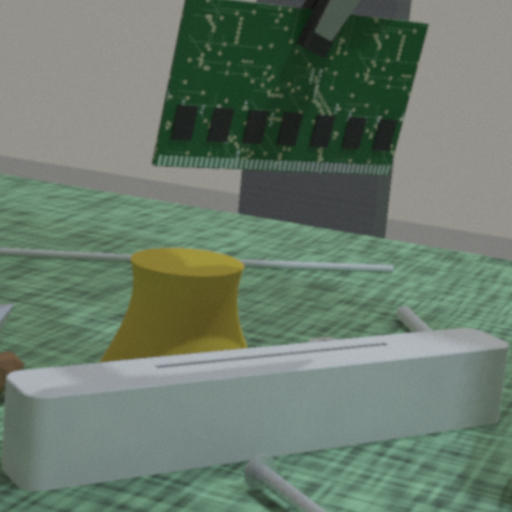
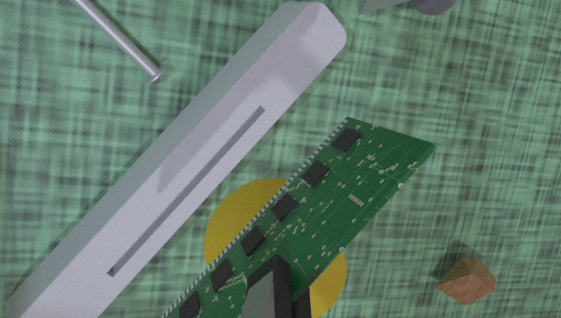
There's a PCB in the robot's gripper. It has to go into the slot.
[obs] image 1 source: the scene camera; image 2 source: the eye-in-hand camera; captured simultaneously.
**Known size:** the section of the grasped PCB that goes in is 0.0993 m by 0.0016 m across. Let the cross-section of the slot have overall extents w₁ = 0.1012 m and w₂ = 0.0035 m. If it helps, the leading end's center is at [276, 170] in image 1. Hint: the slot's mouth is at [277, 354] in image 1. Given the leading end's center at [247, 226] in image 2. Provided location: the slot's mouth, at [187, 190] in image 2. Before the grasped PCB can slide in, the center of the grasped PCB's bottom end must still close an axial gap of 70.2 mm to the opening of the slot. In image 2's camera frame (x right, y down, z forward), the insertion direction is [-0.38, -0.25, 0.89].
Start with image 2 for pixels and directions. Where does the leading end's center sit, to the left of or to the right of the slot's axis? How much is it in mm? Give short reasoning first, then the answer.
Leading end at [247, 226], slot at [187, 190]
Gap along the axis ≈ 70.2 mm
Pushed straight in, it lands at [197, 168]
Its miss has a component of 10.7 px right
Scale that way ≈ 2.21 px/mm
Offset = 10.7 / 2.21 = 4.8 mm
So: 4.8 mm right
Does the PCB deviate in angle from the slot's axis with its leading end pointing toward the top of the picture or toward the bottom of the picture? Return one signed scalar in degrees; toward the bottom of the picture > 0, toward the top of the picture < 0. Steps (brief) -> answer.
Leading end at [247, 226]
20 mm back along its center line: [258, 247]
If it were straight, that would be at [268, 251]
The difference has a component of 5.7 px toward the top of the picture
At about 3.06 px/mm, that's 5.7 / 3.06 = 1.9 mm
Its back end leans asin(1.9 / 20) = 5° that way, so its leading end points toward the bottom of the picture
So: 5
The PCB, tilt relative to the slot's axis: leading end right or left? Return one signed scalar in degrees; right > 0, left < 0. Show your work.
Leading end at [247, 226]
20 mm back along its center line: [258, 247]
If it were straight, that would be at [268, 251]
The difference has a component of 9.8 px left
At about 3.18 px/mm, that's 9.8 / 3.18 = 3.1 mm
Its back end leans asin(3.1 / 20) = 9° that way, so its leading end points right
So: 9
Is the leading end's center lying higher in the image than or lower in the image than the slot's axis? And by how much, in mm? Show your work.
Leading end at [247, 226], slot at [187, 190]
Gap along the axis ≈ 70.2 mm
Pushed straight in, it lands at [197, 168]
Its miss has a component of 20.6 px toward the top of the picture
Scale that way ≈ 2.12 px/mm
Offset = 20.6 / 2.12 = 9.7 mm
So: 9.7 mm higher
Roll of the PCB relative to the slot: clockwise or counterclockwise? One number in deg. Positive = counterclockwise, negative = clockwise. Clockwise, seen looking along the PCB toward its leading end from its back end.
0
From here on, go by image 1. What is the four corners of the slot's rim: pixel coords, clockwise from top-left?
[155, 364], [382, 342], [387, 344], [160, 367]
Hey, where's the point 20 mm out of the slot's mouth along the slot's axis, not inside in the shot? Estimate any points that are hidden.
[282, 302]
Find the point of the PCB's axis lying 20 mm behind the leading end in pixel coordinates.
[289, 116]
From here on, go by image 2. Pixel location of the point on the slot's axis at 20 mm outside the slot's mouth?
[198, 205]
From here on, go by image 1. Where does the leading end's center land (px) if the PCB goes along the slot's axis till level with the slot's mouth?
[259, 359]
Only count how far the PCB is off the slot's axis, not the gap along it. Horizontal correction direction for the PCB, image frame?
right
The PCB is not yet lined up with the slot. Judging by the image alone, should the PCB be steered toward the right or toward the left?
Toward the right
